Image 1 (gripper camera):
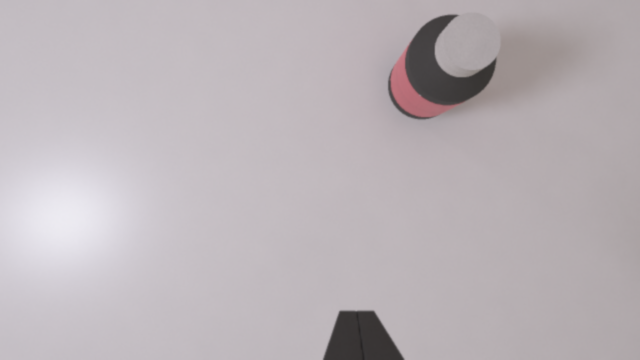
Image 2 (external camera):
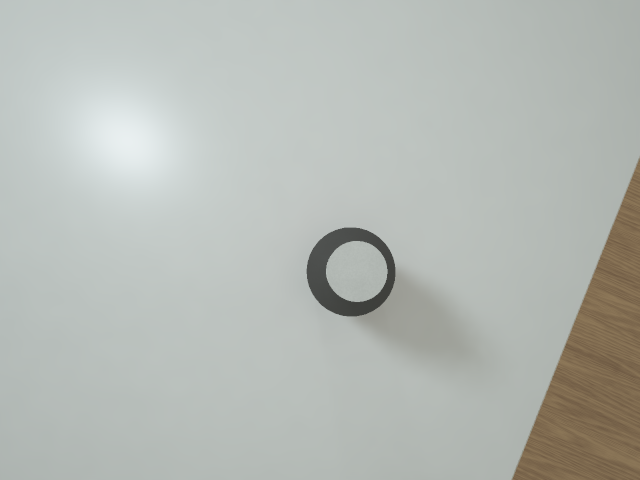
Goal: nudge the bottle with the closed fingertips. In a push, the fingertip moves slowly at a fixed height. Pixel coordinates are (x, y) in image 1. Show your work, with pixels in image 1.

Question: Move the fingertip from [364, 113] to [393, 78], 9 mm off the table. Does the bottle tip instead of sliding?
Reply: Center of mass: [438, 70]
The push is 9 mm up, and the edge of the base is 24 mm past the center of mass.
Tipping takes table friction over about 2.7, and most tables have less.
Answer: No
